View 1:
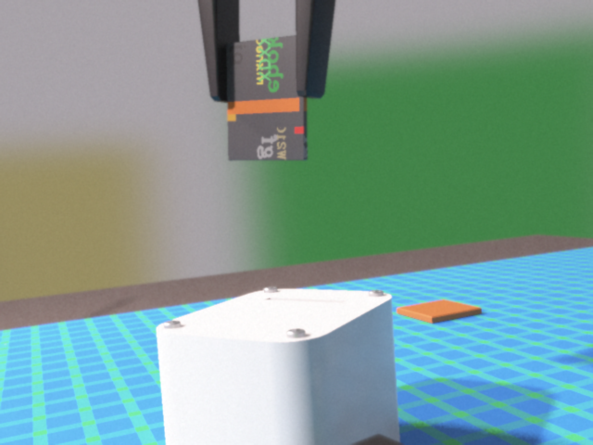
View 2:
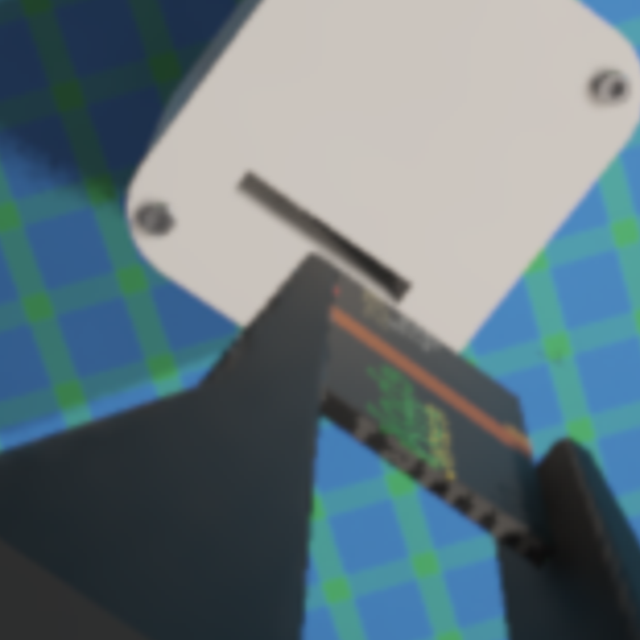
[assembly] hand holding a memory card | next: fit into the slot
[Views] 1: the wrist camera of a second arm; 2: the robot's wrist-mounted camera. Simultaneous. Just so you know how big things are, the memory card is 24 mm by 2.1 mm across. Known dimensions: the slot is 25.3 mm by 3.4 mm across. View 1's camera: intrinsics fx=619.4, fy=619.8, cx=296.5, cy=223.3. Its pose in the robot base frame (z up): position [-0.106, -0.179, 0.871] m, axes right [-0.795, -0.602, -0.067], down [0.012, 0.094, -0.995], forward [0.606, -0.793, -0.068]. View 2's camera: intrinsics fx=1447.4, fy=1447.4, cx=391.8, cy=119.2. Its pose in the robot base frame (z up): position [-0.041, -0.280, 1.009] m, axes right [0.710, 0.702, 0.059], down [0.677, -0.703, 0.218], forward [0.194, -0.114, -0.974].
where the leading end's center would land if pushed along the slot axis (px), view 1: (276, 304)
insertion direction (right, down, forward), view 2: [-0.06, -0.22, 0.97]
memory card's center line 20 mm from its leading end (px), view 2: (417, 411)
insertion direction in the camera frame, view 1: [0.07, 1.00, 0.07]
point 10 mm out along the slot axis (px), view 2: (325, 263)
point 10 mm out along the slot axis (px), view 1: (302, 264)
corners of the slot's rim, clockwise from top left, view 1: (263, 299), (269, 297), (347, 300), (342, 303)
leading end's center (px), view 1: (266, 160)
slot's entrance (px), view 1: (304, 300)
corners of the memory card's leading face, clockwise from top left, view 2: (320, 252), (519, 396), (505, 412), (307, 269)
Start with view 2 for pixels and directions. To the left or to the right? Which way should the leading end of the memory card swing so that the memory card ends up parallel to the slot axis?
left
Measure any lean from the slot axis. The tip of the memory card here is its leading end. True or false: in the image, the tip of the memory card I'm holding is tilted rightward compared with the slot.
True
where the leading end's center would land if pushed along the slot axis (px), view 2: (390, 217)
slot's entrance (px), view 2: (324, 238)
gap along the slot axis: 39.6 mm
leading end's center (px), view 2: (413, 333)
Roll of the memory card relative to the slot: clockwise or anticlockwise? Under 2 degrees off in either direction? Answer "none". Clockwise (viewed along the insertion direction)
none
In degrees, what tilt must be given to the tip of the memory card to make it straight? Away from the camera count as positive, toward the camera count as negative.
-2.8°
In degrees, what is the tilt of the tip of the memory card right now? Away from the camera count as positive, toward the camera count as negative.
+2.8°
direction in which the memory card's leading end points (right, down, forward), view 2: [0.00, -0.18, 0.98]
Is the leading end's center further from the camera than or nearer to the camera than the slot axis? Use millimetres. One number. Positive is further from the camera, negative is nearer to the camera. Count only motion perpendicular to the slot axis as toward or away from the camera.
-1.7
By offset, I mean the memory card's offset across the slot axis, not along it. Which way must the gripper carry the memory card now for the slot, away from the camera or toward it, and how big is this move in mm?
Away from the camera, 1.7 mm.
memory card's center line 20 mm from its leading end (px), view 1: (265, 85)
